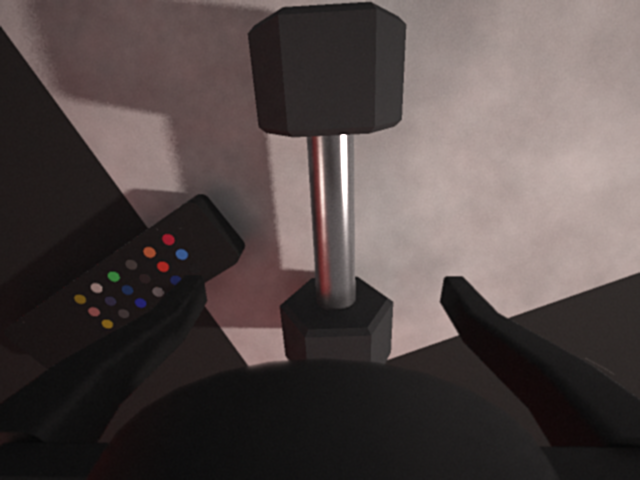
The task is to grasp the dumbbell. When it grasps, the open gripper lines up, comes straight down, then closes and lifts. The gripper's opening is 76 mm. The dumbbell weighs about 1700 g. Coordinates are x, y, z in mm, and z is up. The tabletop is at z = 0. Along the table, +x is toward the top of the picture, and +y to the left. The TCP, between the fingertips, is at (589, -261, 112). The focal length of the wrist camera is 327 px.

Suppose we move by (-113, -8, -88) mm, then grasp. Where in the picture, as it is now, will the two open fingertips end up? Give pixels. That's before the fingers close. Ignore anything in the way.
(279, 361) and (387, 361)

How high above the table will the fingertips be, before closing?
24 mm

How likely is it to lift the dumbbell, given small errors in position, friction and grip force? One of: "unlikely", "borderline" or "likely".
unlikely

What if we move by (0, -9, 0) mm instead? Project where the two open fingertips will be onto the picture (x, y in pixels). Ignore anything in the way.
(233, 289) and (470, 290)

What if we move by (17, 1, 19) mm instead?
(168, 272) and (473, 273)

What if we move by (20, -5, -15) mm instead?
(225, 214) and (449, 214)

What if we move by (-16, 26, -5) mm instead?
(144, 319) and (358, 320)
